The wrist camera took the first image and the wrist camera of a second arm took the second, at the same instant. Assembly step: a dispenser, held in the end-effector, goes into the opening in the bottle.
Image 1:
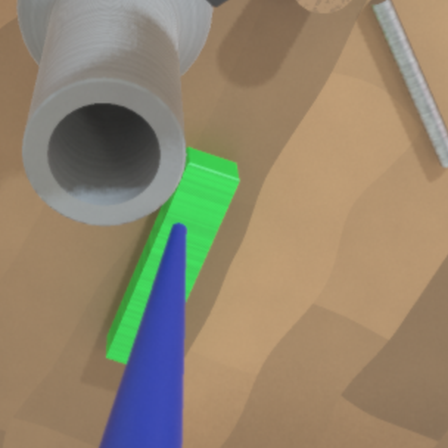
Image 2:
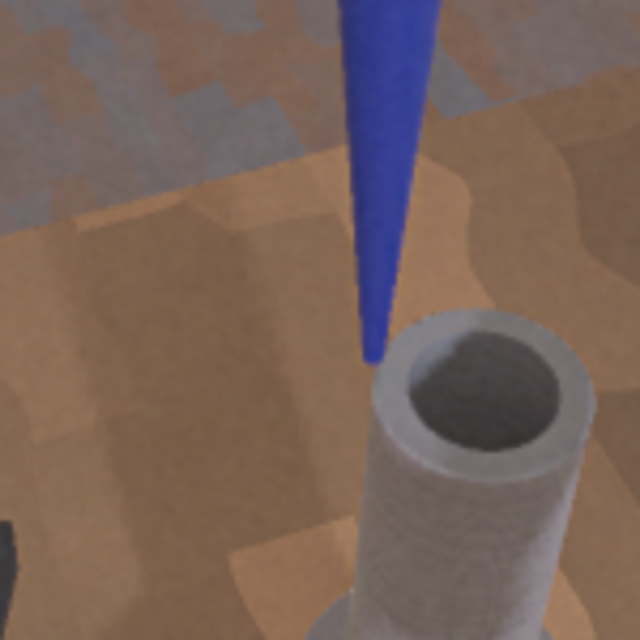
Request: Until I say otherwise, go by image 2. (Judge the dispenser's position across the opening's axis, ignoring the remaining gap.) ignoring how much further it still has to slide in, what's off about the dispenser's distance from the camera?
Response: it's too close
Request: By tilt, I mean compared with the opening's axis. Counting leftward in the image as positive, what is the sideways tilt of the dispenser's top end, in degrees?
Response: 3°
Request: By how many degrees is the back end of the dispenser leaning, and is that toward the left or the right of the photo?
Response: 3°, toward the left.
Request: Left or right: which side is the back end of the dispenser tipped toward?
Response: Left
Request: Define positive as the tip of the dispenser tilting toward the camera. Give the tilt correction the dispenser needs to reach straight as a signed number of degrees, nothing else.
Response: -11
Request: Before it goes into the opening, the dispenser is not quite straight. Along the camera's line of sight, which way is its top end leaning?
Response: Away from the camera
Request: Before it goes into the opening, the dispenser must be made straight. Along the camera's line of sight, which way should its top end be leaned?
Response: Toward the camera
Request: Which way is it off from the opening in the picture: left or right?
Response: Left
